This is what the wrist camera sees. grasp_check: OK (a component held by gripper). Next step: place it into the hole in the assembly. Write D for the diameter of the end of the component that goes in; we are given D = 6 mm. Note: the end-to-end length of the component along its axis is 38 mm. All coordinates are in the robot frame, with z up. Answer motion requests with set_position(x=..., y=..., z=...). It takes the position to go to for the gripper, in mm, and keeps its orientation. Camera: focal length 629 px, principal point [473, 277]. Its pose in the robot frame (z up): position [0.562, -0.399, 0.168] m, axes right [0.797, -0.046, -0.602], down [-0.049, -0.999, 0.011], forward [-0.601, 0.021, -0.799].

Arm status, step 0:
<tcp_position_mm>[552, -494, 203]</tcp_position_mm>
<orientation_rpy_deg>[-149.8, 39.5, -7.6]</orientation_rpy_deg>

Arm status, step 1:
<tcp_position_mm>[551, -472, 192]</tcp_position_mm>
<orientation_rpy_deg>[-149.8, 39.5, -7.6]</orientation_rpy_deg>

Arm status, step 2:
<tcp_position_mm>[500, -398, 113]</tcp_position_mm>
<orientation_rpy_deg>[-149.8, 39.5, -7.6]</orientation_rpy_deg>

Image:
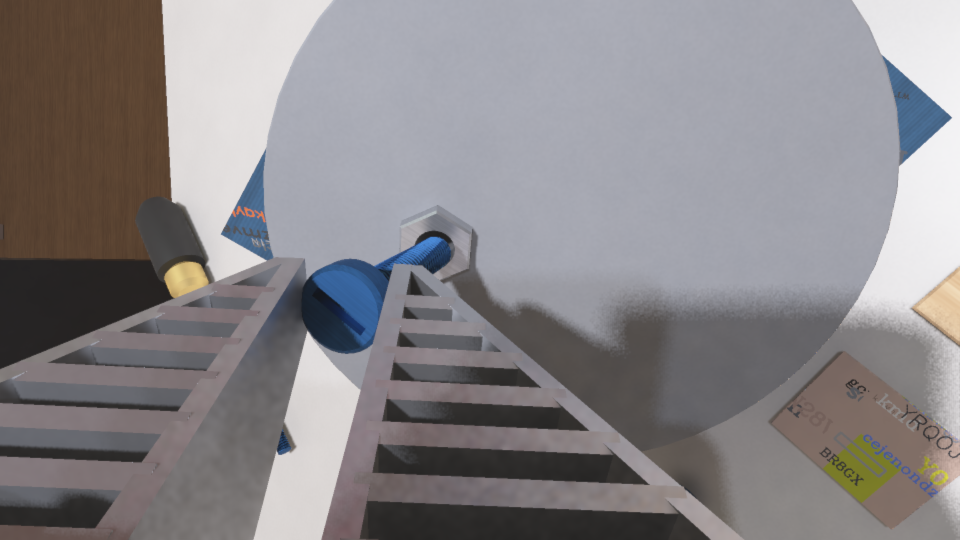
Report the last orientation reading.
[-149.8, 39.5, -7.6]
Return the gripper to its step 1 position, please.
set_position(x=551, y=-472, z=192)
